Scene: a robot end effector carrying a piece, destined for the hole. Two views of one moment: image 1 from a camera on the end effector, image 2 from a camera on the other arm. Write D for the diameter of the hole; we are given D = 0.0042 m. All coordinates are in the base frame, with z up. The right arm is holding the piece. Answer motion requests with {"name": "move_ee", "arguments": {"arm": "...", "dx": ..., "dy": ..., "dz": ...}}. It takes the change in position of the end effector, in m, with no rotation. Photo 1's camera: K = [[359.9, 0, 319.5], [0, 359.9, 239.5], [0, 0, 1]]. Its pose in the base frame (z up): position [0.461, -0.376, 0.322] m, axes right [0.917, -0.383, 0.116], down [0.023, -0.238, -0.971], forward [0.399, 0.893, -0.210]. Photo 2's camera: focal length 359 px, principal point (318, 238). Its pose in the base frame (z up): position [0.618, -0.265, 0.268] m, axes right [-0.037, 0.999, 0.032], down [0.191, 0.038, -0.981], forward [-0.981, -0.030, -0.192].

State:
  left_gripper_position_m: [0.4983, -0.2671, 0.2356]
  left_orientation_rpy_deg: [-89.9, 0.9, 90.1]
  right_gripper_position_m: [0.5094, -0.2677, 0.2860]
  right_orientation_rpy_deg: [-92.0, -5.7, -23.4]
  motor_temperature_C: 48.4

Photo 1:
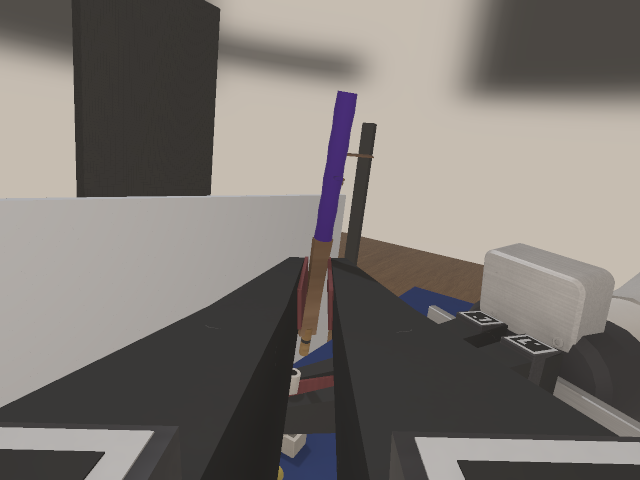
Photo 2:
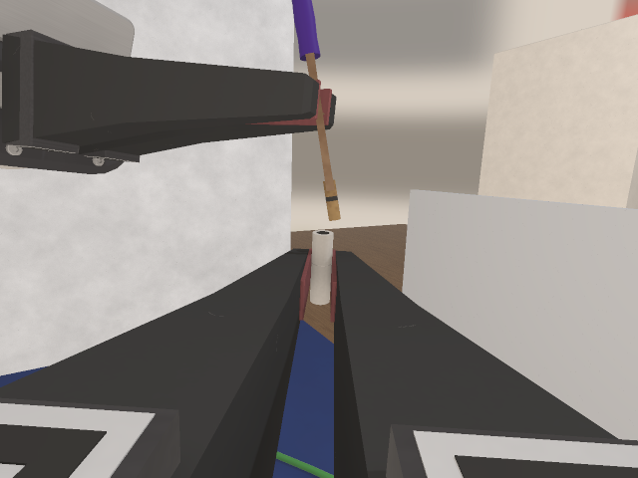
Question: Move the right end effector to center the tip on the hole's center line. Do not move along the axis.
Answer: {"name": "move_ee", "arguments": {"arm": "right", "dx": -0.0049, "dy": -0.0035, "dz": 0.0005}}

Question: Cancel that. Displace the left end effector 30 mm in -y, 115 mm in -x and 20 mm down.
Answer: {"name": "move_ee", "arguments": {"arm": "left", "dx": -0.1150, "dy": -0.0300, "dz": -0.0200}}
